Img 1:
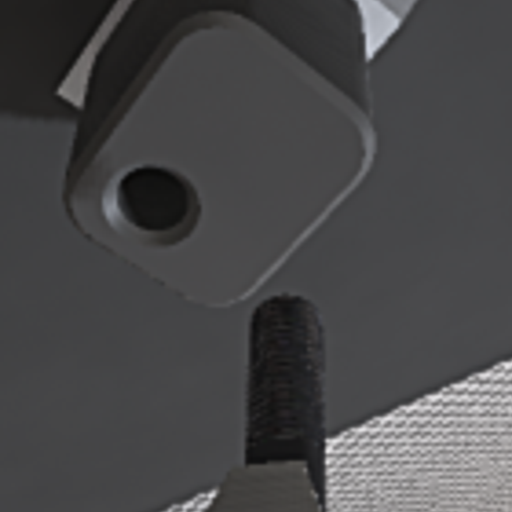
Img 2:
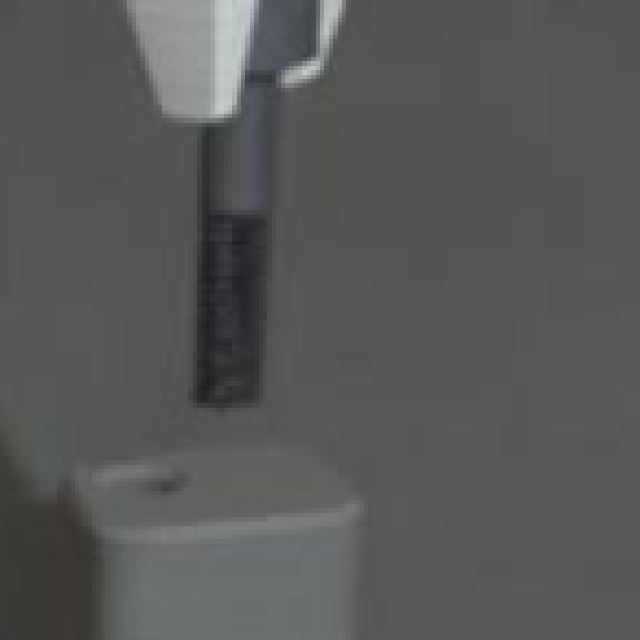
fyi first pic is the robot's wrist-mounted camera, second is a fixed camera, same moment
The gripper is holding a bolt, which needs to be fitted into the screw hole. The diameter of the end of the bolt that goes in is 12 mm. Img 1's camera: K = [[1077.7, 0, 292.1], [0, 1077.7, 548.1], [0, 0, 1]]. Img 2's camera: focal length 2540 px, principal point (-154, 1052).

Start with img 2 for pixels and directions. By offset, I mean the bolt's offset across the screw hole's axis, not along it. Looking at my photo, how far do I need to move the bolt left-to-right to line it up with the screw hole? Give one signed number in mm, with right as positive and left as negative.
-13.8 mm
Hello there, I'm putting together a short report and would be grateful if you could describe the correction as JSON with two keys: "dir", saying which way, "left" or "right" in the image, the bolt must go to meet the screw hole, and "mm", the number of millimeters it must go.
{"dir": "left", "mm": 13.8}
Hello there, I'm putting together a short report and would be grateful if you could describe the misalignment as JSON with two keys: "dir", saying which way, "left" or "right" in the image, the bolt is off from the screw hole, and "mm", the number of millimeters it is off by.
{"dir": "right", "mm": 13.8}
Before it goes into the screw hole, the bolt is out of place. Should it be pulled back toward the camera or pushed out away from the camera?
Pushed out
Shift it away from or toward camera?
Away
